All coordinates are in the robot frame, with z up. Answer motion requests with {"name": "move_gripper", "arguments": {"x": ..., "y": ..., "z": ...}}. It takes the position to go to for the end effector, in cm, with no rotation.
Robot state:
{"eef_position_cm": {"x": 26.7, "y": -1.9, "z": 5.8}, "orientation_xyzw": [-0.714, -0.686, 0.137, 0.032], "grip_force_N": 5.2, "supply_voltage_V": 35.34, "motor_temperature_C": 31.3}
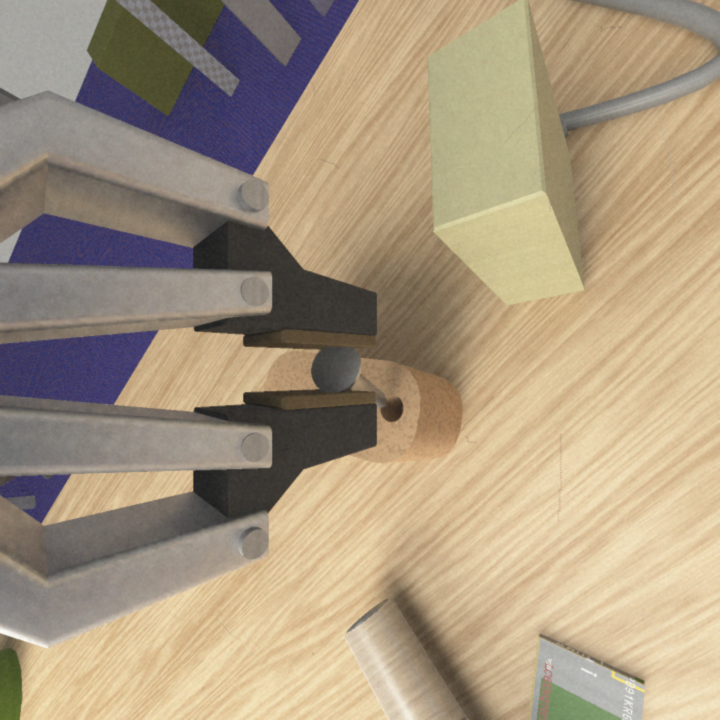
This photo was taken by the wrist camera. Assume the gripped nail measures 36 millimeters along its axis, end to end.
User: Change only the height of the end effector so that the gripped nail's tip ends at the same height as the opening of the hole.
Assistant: {"name": "move_gripper", "arguments": {"x": 26.7, "y": -1.9, "z": 5.7}}
